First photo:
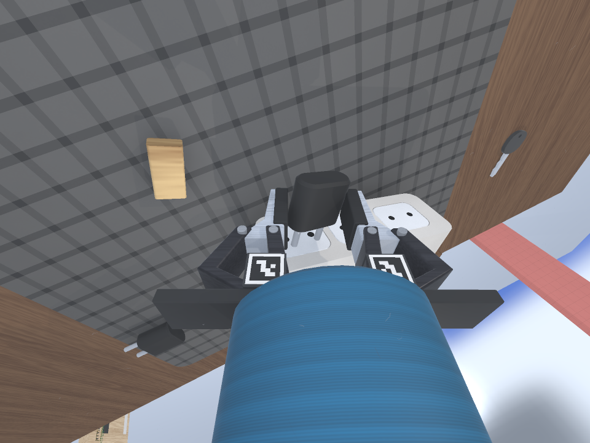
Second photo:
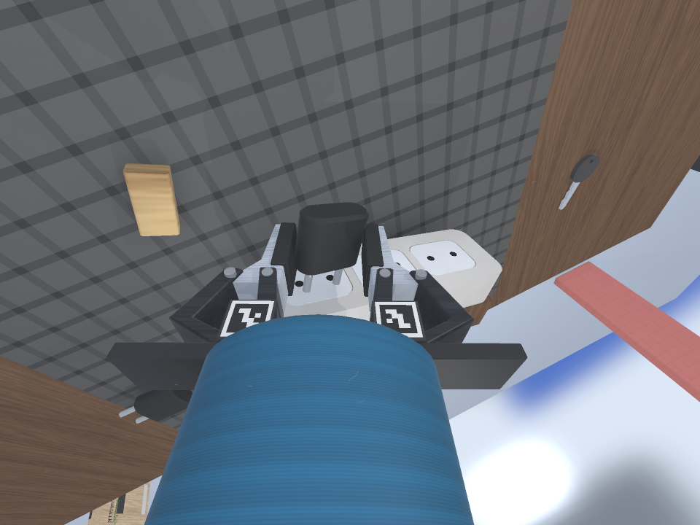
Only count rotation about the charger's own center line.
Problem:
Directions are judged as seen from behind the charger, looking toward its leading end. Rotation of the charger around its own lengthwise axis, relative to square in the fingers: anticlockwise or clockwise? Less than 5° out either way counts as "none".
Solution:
anticlockwise

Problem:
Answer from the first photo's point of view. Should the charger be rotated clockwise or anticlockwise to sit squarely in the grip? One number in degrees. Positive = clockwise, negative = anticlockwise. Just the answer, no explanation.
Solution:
+32

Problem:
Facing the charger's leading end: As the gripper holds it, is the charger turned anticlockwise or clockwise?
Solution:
clockwise
